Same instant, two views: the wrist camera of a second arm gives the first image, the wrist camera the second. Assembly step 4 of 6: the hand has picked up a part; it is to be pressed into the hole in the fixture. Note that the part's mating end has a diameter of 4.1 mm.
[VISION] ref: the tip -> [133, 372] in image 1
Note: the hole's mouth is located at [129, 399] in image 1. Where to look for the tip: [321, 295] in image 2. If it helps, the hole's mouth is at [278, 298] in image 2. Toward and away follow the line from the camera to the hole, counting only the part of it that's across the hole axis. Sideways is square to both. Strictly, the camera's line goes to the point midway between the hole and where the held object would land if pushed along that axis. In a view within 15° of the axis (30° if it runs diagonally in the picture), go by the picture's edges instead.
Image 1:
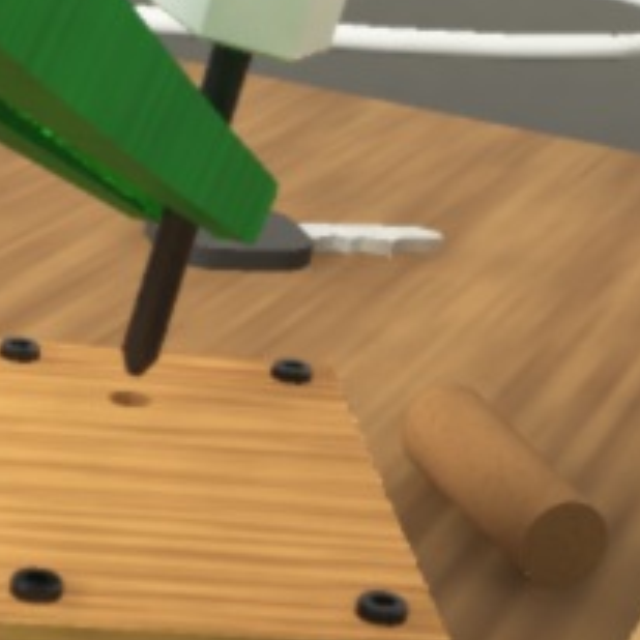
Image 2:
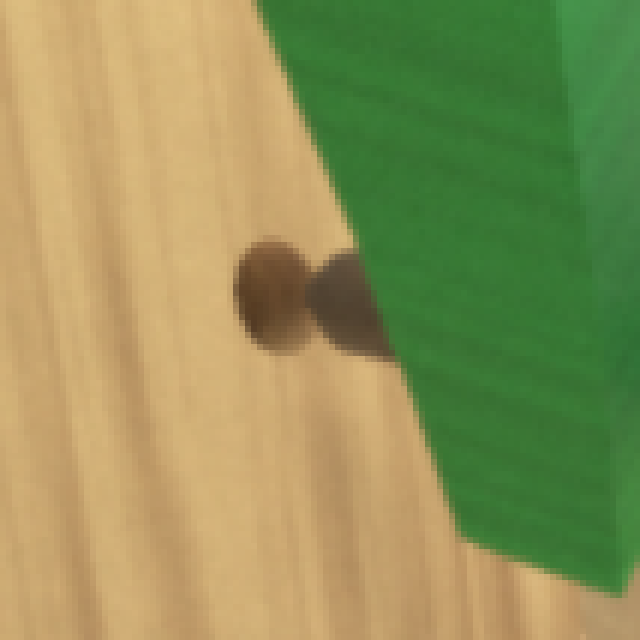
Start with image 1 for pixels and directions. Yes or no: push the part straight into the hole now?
No. Tilt the part's rear end 10° to the left and 4° away from the viewer, pivoting on its tip. Then guide it straight in.
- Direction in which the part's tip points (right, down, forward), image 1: [-0.28, 0.87, 0.40]
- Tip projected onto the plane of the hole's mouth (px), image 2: [280, 301]
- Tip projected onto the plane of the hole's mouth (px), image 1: [130, 399]

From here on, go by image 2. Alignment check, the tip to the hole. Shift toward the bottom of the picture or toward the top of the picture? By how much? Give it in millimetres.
0.1 mm up

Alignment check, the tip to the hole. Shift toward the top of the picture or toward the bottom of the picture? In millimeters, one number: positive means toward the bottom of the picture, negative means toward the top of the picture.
-0.1
